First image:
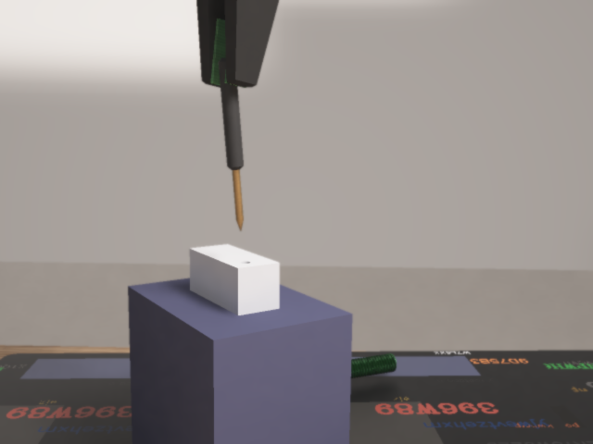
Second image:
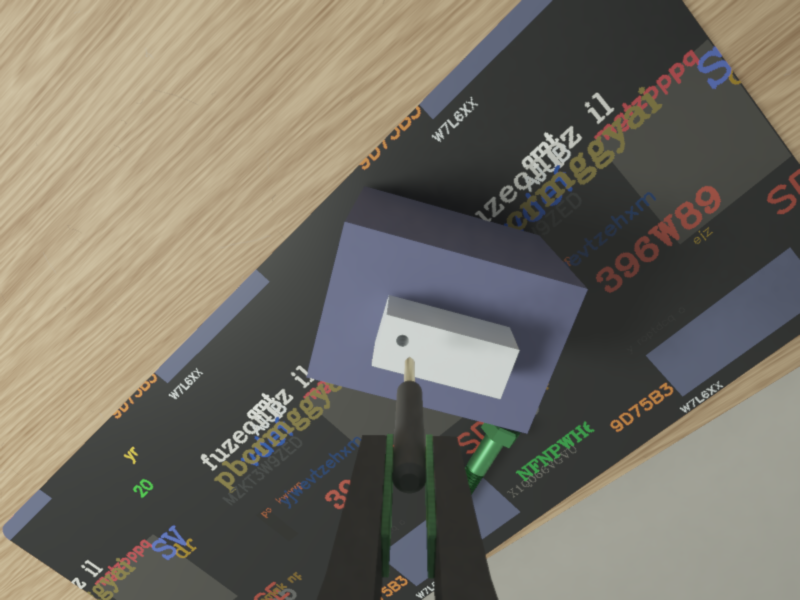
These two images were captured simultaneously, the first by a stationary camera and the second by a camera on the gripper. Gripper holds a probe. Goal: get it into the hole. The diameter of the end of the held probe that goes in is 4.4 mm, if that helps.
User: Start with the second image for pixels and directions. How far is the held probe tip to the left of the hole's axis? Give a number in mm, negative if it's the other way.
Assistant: -3
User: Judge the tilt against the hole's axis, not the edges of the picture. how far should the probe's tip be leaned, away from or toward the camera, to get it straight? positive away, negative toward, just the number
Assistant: -6°
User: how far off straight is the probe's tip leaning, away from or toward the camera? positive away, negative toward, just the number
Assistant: +6°
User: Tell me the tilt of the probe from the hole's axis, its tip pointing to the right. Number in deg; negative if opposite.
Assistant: 0
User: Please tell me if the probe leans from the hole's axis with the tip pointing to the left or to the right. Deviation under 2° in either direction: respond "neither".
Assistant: neither
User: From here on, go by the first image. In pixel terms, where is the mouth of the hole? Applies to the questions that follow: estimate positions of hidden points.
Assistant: (245, 262)
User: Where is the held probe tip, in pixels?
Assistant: (240, 231)
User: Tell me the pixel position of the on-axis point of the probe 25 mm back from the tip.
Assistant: (237, 187)
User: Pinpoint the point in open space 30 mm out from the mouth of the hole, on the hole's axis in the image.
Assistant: (245, 209)
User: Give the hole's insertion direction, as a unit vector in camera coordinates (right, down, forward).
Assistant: [-0.01, 0.99, 0.16]
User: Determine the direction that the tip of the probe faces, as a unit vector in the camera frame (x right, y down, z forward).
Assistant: [0.06, 0.97, 0.23]
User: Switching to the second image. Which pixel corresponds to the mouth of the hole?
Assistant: (402, 340)
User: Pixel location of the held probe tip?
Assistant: (409, 357)
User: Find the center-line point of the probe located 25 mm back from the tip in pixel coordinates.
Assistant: (409, 379)
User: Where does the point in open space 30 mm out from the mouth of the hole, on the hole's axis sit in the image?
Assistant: (401, 371)
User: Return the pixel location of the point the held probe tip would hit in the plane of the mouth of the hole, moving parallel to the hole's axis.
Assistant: (409, 340)
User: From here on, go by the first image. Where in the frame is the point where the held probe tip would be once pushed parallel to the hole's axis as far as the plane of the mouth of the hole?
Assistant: (240, 261)
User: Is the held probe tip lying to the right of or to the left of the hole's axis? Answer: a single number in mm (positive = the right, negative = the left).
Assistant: -3
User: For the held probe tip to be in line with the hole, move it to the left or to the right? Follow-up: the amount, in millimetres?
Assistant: 3 mm right
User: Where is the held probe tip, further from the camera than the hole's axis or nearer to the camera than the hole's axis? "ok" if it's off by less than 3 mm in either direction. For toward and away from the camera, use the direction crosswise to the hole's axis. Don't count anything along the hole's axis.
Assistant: ok
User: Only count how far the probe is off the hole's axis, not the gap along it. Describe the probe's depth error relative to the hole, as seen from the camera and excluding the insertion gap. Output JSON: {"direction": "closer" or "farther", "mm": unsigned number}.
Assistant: {"direction": "farther", "mm": 2}
